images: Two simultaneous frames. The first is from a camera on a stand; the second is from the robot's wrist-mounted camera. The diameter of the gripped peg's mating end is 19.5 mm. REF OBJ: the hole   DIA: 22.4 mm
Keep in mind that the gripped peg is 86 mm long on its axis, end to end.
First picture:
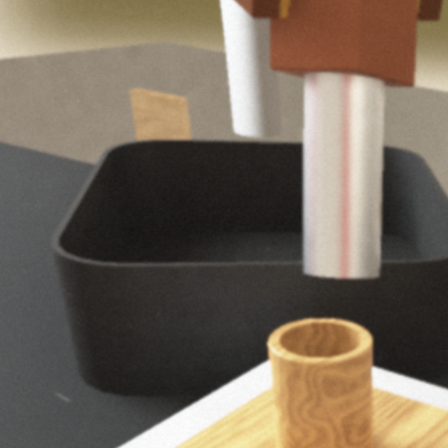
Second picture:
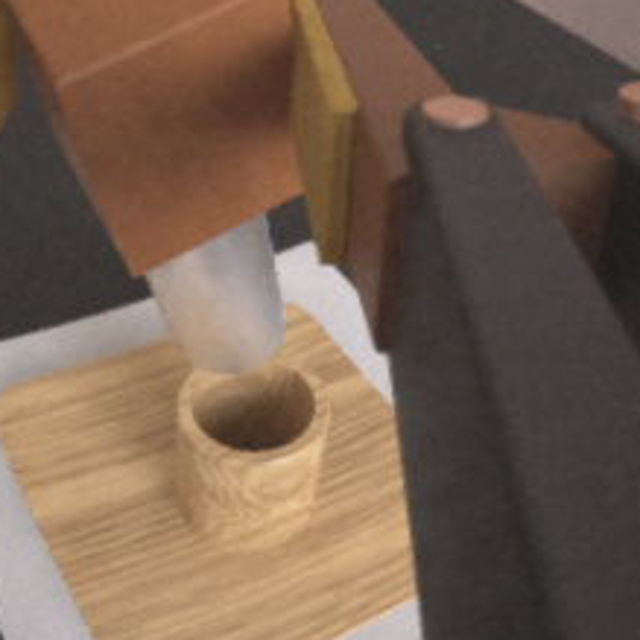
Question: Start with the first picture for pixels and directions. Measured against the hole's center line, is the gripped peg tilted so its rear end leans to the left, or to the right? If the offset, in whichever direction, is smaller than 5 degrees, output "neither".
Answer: neither
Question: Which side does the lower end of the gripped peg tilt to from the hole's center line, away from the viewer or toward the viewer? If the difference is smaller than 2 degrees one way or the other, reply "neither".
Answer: Toward
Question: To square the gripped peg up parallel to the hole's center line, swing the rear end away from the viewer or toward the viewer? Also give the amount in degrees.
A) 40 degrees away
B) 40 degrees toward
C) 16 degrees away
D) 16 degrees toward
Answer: D
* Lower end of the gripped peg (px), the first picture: [342, 274]
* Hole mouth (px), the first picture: [321, 339]
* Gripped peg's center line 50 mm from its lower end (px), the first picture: [344, 72]
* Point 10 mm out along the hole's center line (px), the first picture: [319, 305]
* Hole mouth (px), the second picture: [253, 403]
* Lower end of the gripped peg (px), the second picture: [228, 325]
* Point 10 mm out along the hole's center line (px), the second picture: [256, 373]
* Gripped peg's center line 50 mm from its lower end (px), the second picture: [178, 162]
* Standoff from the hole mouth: 1.96 cm
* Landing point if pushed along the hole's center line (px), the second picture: [225, 388]
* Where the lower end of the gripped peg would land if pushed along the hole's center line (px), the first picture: [343, 340]
